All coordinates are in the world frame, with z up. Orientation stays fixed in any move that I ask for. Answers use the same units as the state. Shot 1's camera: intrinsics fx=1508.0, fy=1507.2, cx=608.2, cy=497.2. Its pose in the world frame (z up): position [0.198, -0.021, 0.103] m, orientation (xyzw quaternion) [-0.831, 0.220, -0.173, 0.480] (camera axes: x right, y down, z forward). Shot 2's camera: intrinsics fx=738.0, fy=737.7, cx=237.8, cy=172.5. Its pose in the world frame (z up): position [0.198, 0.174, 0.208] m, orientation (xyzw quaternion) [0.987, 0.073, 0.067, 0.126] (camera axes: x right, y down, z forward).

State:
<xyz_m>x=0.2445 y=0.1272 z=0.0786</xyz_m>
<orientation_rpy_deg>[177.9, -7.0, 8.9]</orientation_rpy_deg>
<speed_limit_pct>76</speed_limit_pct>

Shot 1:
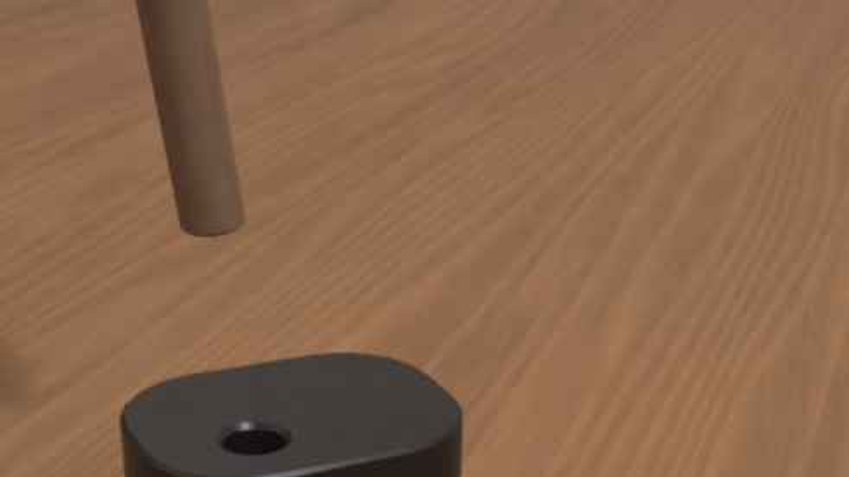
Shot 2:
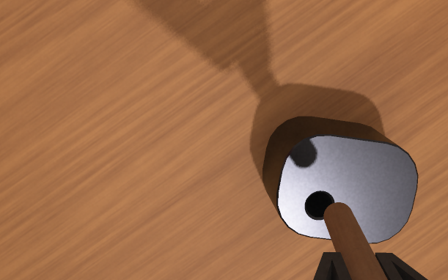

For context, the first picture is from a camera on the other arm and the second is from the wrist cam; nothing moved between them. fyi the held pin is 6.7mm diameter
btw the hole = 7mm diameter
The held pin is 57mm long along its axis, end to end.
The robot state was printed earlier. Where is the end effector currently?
x=0.2445 y=0.1272 z=0.0786
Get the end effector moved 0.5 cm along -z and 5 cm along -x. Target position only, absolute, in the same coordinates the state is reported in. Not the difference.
x=0.1945 y=0.1272 z=0.0736
